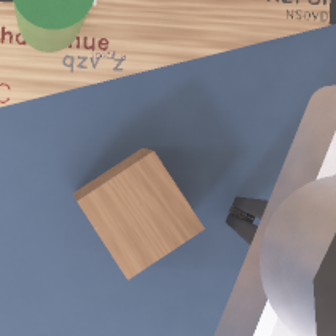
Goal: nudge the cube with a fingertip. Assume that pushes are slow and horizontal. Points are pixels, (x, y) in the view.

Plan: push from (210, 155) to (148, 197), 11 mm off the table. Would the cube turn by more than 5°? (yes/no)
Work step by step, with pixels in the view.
In the view, it goes mostly left.
The center of mass is at (135, 210).
The push's line passes through the center of mass.
Pushing left, through the center of mass, slides it with almost no turn.
Answer: no
